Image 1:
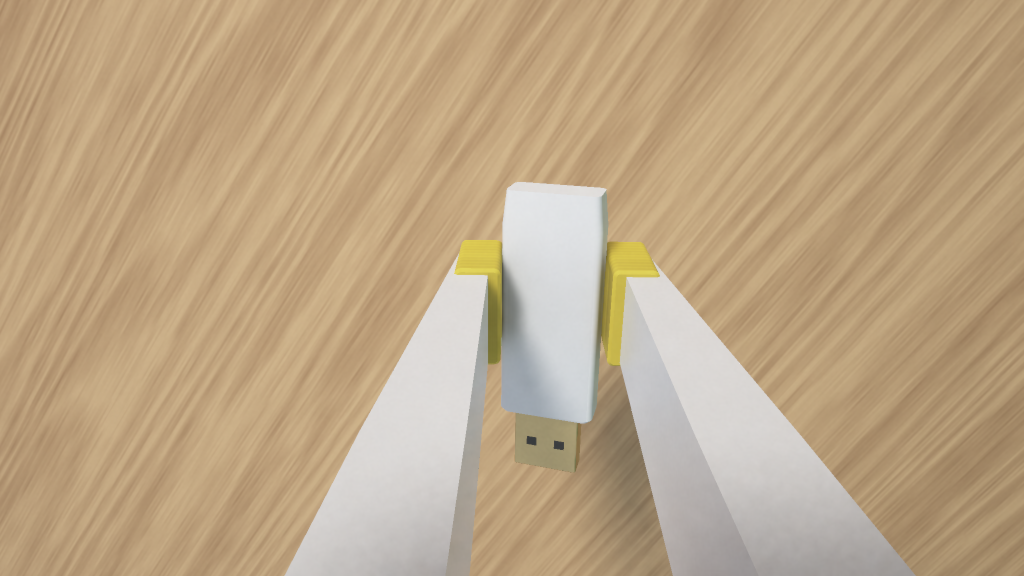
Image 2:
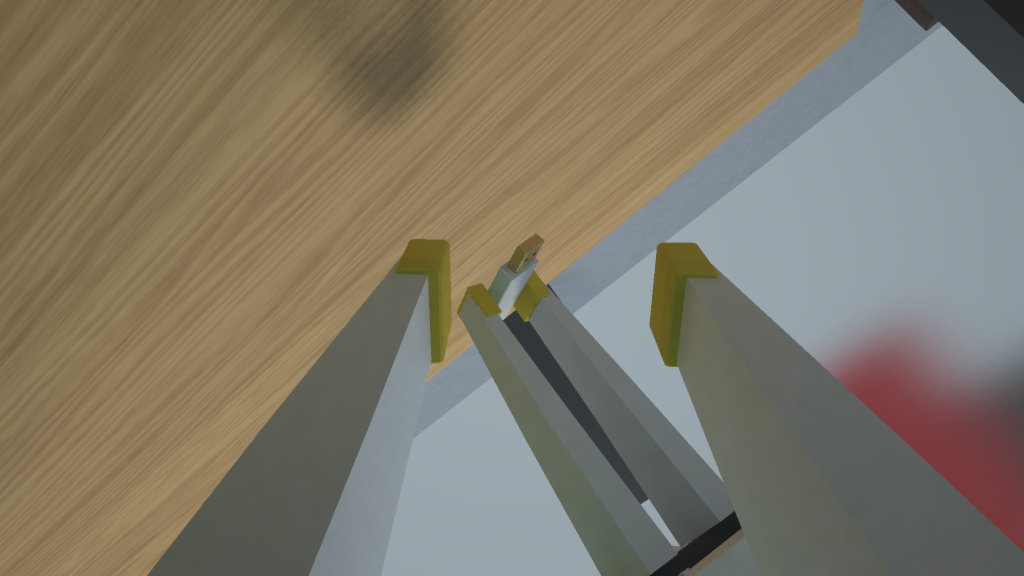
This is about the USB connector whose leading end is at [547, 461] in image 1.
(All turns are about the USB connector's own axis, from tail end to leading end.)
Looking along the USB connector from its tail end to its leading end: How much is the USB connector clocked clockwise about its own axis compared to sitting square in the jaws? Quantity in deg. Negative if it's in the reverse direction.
15
